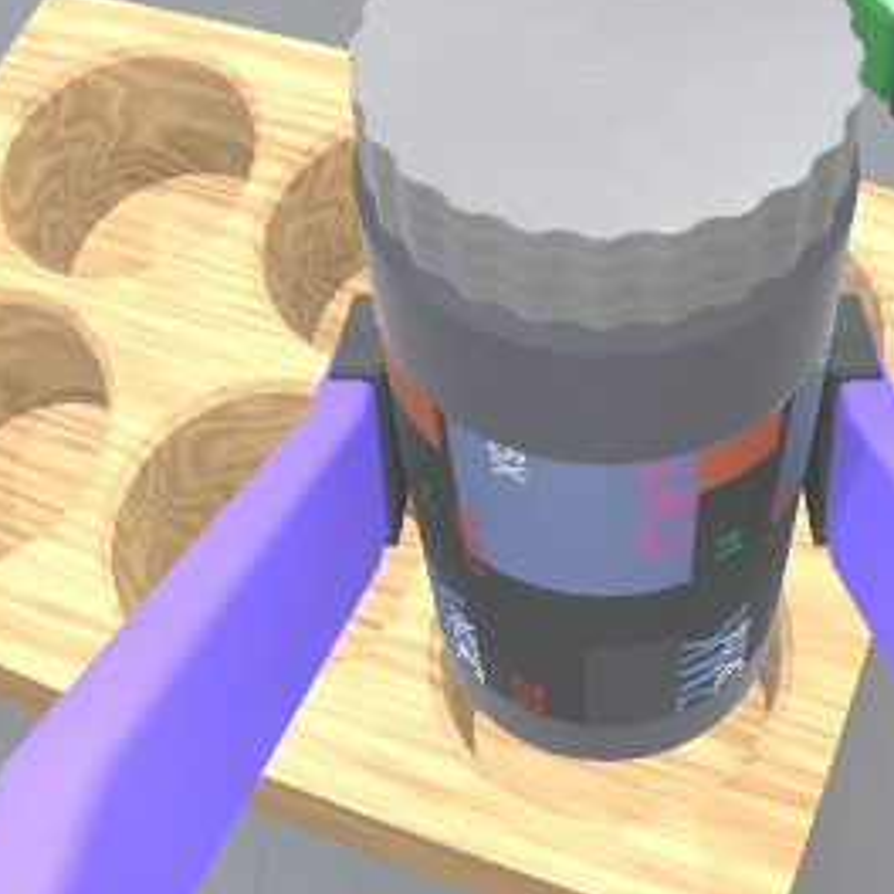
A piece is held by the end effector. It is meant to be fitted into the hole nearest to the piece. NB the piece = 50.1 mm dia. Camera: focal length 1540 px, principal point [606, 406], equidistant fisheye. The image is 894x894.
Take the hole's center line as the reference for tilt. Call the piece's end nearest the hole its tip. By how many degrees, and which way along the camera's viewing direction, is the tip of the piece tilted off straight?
8° toward the camera

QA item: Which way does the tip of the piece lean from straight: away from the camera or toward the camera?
The tip leans 8° toward the camera.

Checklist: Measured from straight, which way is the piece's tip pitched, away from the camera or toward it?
The tip is pitched 8° toward the camera.

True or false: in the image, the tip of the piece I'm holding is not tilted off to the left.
False

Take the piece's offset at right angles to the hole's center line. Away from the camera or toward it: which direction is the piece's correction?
Toward the camera.
